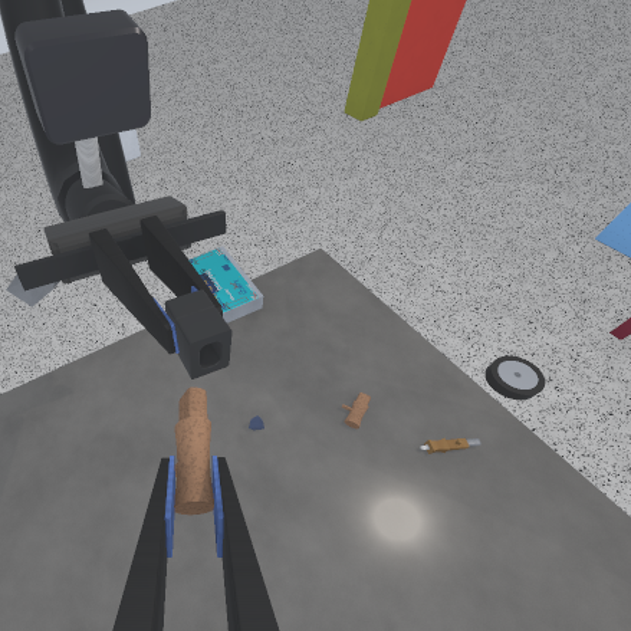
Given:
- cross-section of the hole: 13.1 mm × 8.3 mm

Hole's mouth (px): (210, 355)
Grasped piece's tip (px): (192, 395)
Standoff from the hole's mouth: 11.5 mm
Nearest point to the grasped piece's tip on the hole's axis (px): (225, 379)
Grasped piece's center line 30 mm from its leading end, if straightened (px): (234, 474)
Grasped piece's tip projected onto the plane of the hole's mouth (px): (179, 371)
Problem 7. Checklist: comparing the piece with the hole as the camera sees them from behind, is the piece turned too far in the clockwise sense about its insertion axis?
Yes
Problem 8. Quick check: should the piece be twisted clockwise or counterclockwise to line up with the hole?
counterclockwise
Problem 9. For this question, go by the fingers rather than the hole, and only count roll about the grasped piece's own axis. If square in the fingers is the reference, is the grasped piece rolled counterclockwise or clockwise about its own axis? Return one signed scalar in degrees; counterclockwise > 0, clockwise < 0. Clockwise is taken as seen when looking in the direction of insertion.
-23
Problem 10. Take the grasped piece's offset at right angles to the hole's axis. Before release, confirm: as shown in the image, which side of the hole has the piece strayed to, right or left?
Left
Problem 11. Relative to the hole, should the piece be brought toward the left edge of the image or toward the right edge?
It should be brought toward the right edge.
